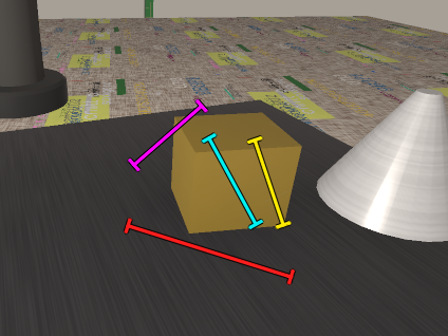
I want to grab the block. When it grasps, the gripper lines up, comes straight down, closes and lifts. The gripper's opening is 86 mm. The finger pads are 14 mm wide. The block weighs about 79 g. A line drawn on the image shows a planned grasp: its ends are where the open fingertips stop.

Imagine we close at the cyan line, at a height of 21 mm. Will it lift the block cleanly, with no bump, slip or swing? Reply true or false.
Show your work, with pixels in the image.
Open fingertips: (209, 138) and (255, 224)
Way in: clear.
The fingers overlap it by 22 mm from their tips.
Width at the pads: 42 mm
Once gripped, the pads press on it head-on.
Weight: about 79 g
Center of mass: (227, 169), 0 mm horizontally from the middle of where it's gripped
The pads can hold that.
Answer: true
